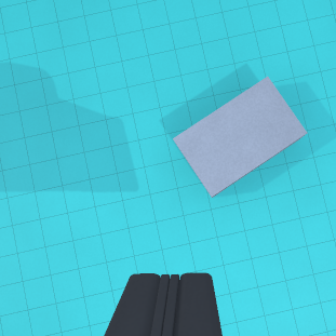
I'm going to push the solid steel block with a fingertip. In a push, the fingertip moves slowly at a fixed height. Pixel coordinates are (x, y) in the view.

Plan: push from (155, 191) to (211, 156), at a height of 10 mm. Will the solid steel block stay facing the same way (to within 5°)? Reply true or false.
true

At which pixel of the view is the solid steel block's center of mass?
(238, 139)

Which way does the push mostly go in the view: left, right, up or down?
right
